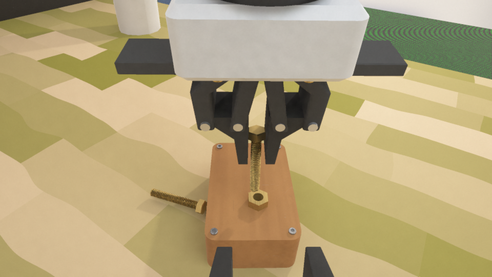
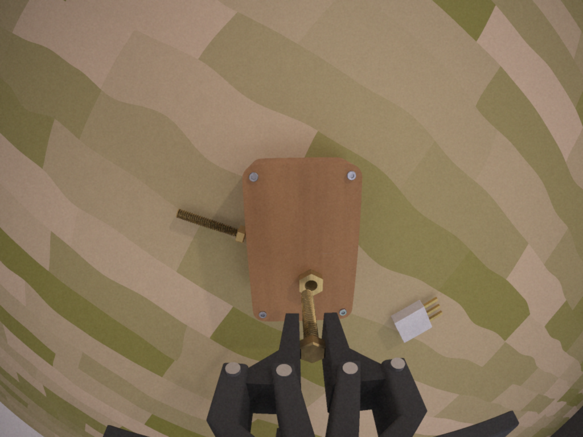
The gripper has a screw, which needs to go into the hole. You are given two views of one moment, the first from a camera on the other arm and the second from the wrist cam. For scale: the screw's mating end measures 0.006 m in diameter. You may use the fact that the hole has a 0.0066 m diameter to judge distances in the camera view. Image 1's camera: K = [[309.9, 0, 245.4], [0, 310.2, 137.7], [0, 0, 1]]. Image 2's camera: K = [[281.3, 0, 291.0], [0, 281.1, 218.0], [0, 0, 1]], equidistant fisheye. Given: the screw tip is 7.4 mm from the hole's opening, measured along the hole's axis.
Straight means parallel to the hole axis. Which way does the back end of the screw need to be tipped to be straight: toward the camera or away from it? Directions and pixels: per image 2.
The back end needs to be tipped away from the camera.
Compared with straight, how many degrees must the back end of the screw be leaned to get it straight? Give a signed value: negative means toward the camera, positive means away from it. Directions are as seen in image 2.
+3.1°
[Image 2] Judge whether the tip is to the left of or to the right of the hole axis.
Left
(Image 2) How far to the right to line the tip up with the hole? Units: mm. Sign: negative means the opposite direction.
+3
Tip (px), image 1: (254,189)
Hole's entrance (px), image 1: (258,196)
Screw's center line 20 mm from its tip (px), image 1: (255,163)
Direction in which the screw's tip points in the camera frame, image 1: [-0.01, 0.82, 0.57]
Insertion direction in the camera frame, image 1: [-0.03, 0.79, 0.61]
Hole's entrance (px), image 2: (311,285)
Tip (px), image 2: (306,294)
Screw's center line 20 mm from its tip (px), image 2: (309,317)
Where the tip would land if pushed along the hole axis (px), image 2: (305,286)
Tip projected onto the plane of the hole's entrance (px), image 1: (254,197)
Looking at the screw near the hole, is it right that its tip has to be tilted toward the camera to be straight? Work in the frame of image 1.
No
